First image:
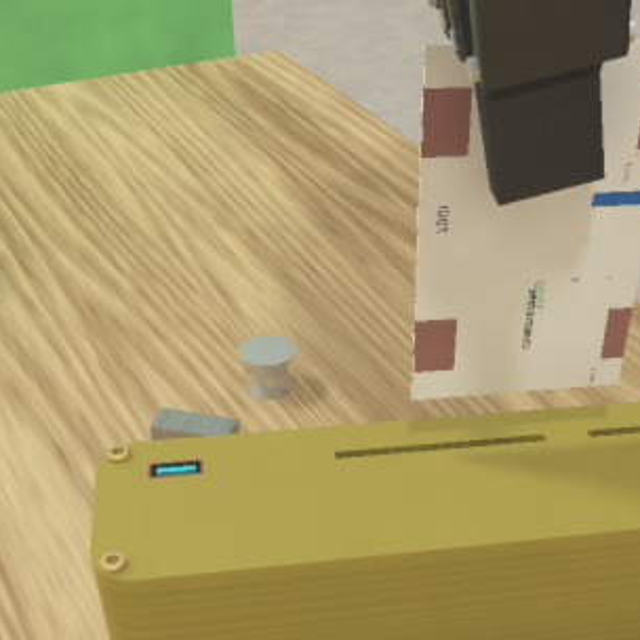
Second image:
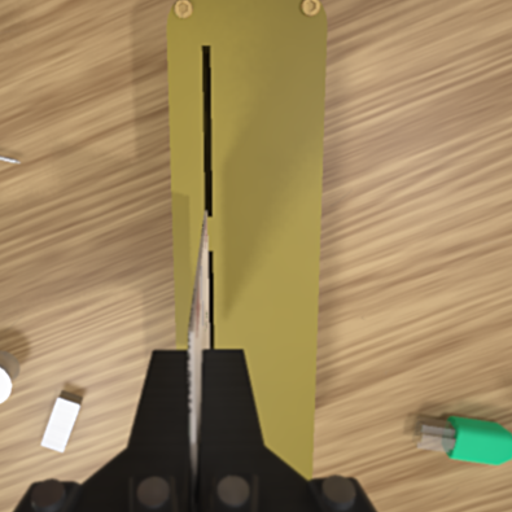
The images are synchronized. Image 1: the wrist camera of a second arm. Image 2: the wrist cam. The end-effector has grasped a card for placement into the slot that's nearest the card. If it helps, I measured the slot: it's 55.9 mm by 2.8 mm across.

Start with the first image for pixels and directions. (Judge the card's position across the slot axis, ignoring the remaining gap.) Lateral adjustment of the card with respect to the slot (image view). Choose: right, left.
Left

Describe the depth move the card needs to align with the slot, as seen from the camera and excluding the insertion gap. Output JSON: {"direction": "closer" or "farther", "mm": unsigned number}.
{"direction": "closer", "mm": 5.5}

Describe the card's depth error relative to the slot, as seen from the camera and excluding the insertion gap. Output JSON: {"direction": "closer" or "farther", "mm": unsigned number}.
{"direction": "farther", "mm": 5.5}

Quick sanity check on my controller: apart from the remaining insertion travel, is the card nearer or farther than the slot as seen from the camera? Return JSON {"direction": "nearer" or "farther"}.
{"direction": "farther"}
